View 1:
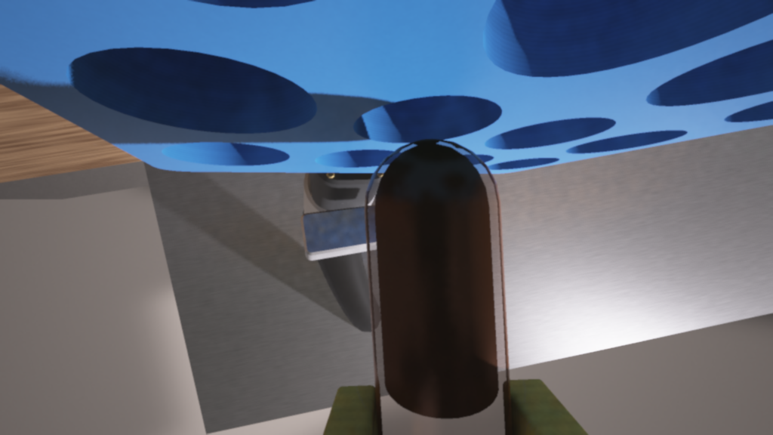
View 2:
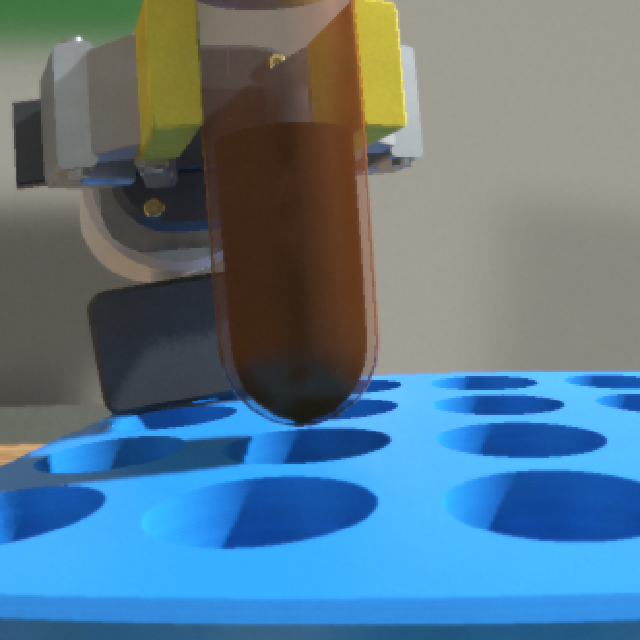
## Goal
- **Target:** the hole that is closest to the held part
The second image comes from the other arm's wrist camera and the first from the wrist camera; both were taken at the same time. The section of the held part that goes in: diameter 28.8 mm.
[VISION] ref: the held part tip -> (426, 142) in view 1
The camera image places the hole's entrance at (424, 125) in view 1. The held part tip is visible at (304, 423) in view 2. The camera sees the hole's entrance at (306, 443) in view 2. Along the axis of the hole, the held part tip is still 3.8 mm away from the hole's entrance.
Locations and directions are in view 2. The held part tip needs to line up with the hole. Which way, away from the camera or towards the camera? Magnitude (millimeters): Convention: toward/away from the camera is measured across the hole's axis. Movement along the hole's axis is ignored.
towards, 0.2 mm

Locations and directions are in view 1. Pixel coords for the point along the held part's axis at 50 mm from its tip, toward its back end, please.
(439, 368)

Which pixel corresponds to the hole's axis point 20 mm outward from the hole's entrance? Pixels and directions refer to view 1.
(430, 216)

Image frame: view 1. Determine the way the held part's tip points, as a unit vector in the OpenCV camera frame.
[-0.06, -1.00, -0.02]

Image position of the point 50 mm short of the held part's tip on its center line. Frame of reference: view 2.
(284, 151)

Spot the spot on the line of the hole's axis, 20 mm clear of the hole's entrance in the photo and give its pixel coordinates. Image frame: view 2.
(298, 335)

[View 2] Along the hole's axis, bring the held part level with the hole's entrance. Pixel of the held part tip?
(306, 443)

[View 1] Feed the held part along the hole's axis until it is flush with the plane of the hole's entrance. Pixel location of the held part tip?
(425, 125)

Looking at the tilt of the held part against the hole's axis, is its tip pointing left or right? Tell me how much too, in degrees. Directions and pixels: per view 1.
0°
